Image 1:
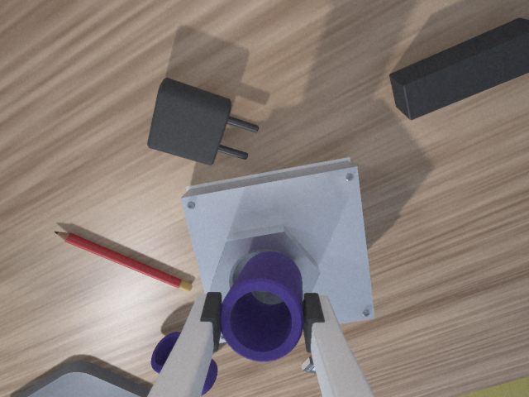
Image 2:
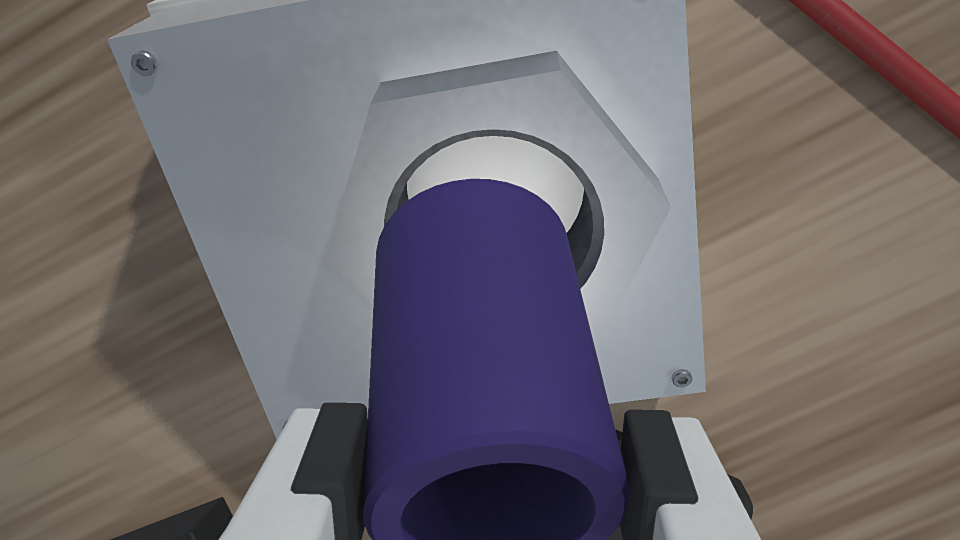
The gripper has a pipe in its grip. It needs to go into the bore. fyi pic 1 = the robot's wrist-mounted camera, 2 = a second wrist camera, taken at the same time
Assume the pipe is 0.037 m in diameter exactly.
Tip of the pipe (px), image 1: (271, 282)
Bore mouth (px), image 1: (264, 281)
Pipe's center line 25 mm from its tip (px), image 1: (267, 296)
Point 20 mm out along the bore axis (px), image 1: (264, 299)
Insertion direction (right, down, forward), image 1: [0.00, -0.25, 0.97]
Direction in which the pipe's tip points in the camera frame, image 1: [0.10, -0.06, 0.99]
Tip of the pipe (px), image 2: (473, 258)
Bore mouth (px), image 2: (493, 234)
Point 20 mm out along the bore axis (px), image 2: (492, 287)
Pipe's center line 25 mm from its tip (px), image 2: (482, 354)
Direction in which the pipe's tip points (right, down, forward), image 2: [-0.07, -0.66, 0.75]
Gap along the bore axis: 5.2 mm
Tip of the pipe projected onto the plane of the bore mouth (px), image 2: (474, 245)
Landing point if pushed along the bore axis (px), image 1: (270, 278)

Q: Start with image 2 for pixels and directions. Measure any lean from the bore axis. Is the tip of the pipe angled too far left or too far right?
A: Too far left

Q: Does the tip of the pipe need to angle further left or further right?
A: Further right

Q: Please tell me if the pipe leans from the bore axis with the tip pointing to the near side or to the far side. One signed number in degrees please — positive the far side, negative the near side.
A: -11

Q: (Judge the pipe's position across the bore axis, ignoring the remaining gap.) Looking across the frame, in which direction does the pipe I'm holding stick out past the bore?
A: To the left.

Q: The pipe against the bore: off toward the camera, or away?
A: away

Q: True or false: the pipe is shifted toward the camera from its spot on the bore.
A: False

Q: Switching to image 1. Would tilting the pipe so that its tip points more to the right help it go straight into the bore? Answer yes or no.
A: no

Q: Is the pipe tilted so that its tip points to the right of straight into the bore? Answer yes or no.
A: yes

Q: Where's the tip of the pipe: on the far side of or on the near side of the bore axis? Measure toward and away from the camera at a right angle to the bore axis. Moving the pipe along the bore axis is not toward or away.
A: Near side
